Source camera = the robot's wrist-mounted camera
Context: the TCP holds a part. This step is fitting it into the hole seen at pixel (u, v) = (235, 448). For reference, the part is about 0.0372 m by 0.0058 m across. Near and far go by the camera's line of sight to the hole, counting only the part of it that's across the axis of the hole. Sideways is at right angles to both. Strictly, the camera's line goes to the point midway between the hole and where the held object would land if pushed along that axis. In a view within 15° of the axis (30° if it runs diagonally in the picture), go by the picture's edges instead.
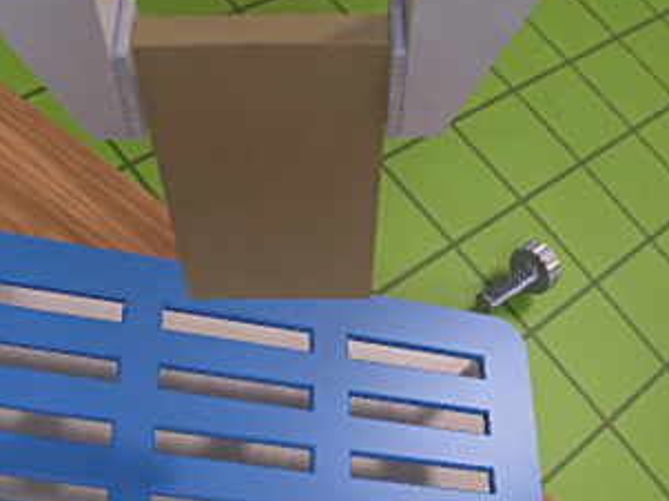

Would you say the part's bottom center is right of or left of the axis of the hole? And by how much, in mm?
left, 10.0 mm

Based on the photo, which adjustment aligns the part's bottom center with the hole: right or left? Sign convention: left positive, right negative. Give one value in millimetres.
-10.0

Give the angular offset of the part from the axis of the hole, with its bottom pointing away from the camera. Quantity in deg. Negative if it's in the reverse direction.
13

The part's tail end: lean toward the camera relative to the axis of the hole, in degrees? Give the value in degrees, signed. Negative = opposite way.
13

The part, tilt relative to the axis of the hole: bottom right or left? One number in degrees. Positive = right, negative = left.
15

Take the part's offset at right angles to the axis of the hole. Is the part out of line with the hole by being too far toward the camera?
No

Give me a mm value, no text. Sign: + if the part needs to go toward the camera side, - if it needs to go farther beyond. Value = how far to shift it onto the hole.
14.9

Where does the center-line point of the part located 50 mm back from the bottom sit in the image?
[269, 144]

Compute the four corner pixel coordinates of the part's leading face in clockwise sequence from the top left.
[190, 275], [370, 274], [370, 299], [189, 300]

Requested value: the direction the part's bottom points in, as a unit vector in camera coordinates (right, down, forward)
[0.01, 0.41, 0.91]

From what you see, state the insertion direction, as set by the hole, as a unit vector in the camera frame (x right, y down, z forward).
[-0.32, 0.46, 0.83]

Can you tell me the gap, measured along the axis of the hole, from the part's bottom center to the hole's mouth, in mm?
42.1 mm

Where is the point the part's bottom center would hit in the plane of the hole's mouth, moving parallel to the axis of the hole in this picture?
[227, 378]
